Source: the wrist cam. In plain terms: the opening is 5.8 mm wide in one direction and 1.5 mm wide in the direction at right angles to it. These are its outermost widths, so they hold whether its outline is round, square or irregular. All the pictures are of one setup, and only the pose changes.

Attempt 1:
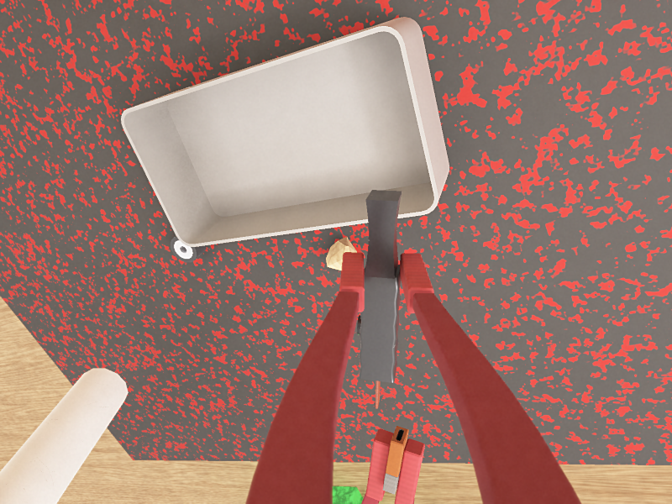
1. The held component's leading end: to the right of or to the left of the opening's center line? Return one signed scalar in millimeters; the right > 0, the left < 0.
-9.7
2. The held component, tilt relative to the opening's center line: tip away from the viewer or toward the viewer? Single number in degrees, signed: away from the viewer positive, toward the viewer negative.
-1
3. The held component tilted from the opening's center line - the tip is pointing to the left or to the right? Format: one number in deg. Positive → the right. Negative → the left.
+5
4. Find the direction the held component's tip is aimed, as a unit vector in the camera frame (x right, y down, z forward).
[0.00, 0.94, 0.34]

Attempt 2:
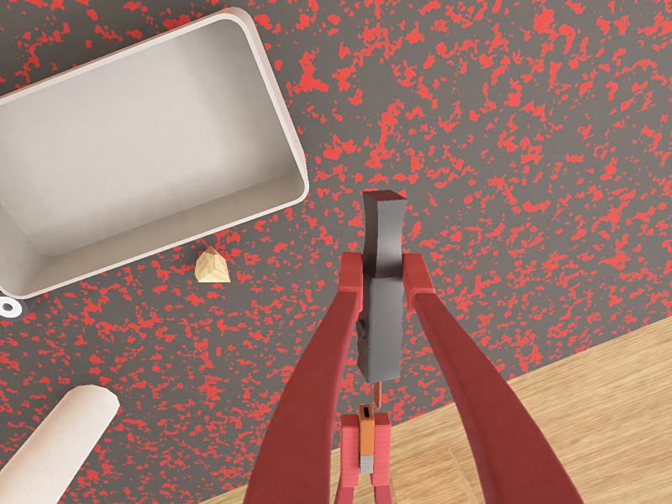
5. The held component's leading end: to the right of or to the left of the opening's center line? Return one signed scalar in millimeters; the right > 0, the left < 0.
+3.7
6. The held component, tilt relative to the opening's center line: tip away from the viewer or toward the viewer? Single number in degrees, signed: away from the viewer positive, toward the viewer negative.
0
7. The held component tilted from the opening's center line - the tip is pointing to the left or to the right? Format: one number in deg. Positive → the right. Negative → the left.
0
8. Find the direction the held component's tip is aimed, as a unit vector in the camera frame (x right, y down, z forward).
[0.00, 0.94, 0.34]

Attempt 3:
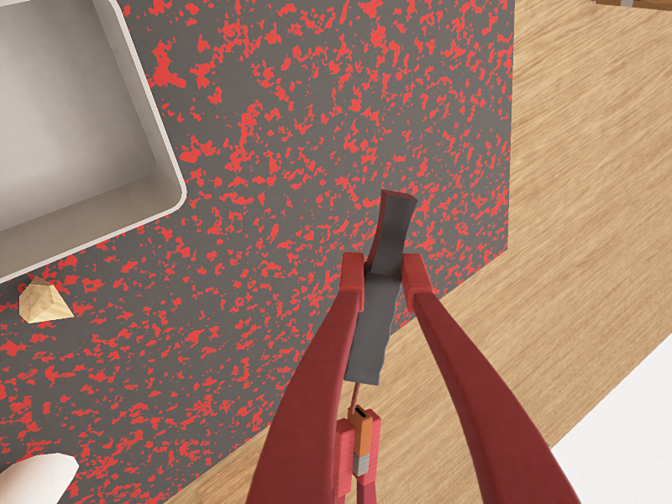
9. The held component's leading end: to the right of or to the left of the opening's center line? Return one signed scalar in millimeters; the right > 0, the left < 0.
-2.9
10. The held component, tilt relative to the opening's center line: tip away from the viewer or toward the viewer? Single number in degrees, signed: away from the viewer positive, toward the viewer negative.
-5
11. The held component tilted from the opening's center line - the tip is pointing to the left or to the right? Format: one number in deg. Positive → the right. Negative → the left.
-7
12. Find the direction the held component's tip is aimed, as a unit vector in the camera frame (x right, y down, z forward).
[-0.18, 0.95, 0.24]

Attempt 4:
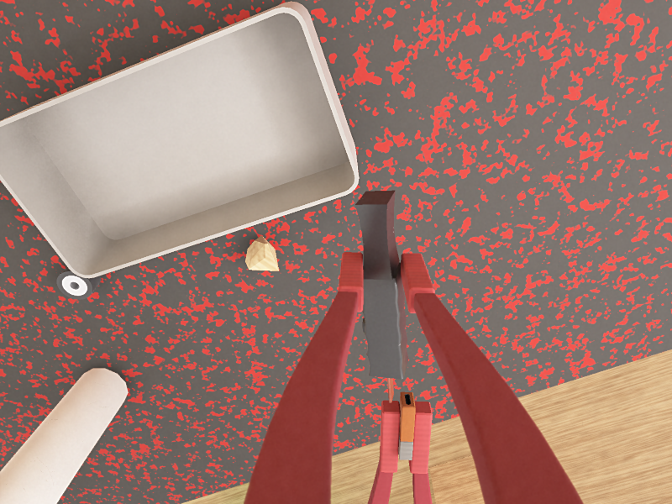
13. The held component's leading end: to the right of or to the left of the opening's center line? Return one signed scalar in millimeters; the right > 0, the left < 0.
-5.8
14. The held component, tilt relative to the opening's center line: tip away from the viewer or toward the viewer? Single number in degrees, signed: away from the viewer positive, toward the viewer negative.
+4
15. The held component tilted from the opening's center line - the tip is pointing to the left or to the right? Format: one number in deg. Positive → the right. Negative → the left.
+6
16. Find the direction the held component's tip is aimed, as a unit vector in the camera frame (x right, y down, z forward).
[0.11, 0.92, 0.39]

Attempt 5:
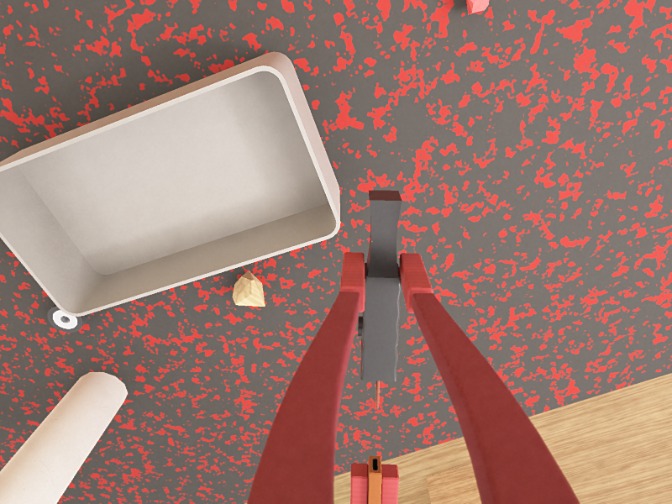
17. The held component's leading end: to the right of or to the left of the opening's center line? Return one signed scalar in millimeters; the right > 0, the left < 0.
0.0
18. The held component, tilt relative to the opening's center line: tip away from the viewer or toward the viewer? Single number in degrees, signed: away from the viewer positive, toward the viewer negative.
0
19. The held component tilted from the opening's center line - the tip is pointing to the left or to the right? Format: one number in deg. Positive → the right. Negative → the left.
0
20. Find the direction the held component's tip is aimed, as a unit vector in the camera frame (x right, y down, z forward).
[0.00, 0.94, 0.34]

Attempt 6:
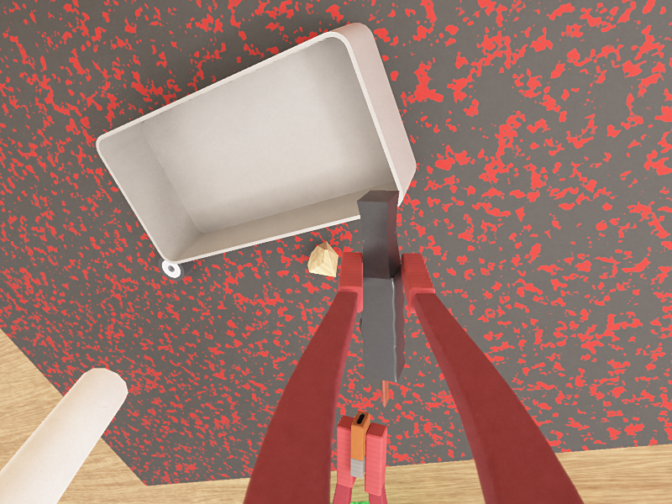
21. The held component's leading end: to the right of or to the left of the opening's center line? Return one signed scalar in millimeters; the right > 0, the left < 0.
+8.9
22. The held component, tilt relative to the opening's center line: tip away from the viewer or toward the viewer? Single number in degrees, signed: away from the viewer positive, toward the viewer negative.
+1
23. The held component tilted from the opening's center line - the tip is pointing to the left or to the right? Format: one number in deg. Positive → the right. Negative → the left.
+4
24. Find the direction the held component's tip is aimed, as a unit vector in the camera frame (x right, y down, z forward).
[0.07, 0.93, 0.35]

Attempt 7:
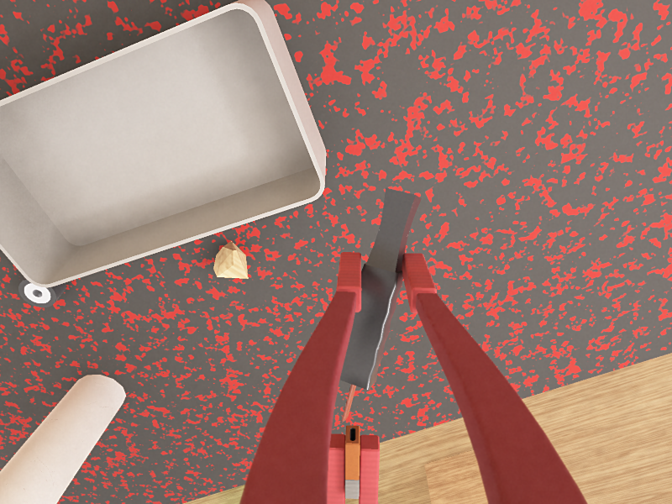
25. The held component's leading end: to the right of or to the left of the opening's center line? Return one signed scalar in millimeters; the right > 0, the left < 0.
-2.7
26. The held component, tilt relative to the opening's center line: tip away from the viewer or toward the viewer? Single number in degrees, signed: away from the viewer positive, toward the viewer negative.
-16
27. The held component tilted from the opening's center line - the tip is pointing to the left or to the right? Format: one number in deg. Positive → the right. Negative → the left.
-14
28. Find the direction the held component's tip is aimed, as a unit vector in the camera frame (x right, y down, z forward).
[-0.24, 0.96, 0.10]

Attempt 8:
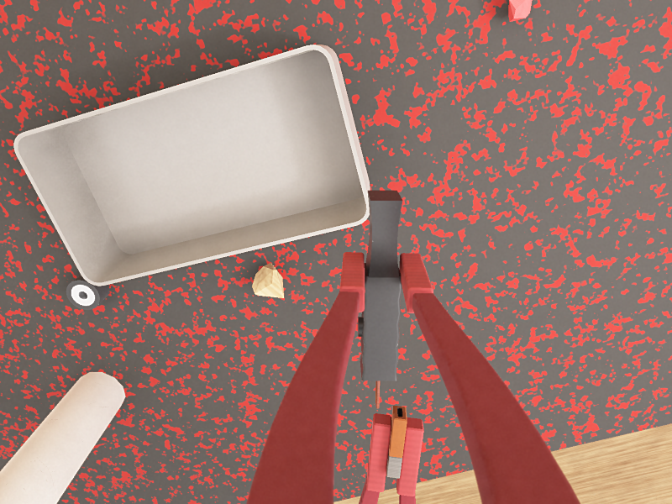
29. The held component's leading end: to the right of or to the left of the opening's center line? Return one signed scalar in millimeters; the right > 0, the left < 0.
-8.4
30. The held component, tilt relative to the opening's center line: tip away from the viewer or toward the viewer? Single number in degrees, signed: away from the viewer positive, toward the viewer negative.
+7
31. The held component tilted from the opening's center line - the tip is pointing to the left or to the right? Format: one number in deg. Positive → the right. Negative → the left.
+3
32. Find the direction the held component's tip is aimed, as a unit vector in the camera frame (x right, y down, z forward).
[0.00, 0.94, 0.34]
